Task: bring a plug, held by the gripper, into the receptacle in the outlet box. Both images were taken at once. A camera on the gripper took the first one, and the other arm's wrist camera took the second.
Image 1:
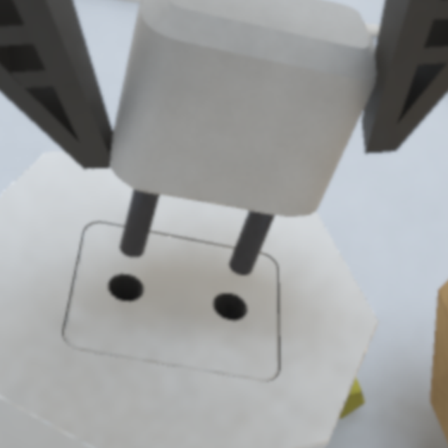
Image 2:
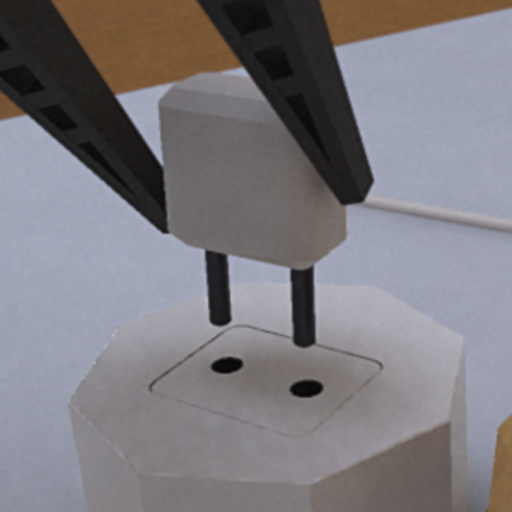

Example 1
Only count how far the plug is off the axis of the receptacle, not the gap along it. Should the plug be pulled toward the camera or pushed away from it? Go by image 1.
pulled

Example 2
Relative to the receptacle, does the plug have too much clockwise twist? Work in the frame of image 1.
No.

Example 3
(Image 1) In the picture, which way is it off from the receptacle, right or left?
left

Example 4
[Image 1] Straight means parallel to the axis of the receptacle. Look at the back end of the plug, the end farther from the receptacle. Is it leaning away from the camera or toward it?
Away

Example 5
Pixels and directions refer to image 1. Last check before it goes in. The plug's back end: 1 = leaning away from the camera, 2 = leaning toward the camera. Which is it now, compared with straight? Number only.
1
